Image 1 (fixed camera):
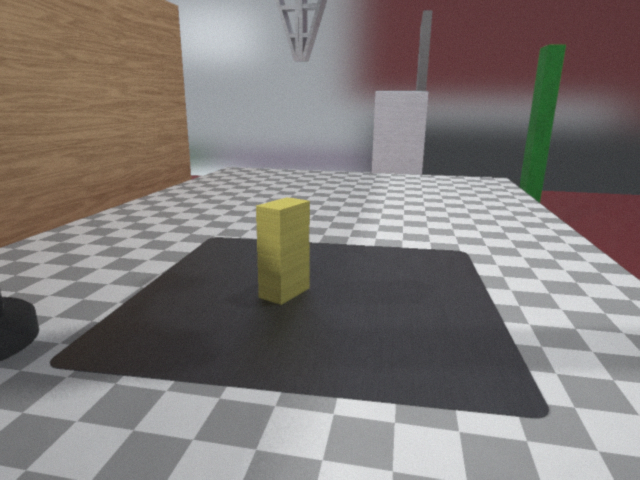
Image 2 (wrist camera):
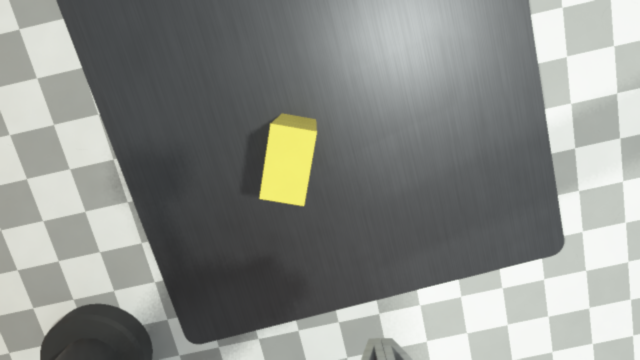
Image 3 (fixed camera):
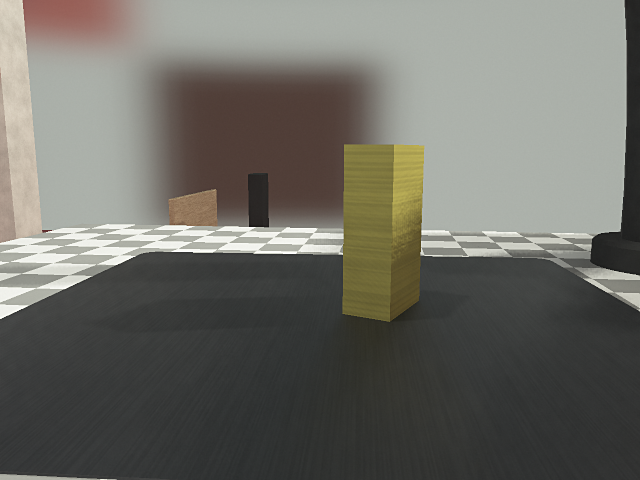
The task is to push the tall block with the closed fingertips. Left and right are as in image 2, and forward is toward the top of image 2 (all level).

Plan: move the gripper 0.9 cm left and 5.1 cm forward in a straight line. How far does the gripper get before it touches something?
All the way
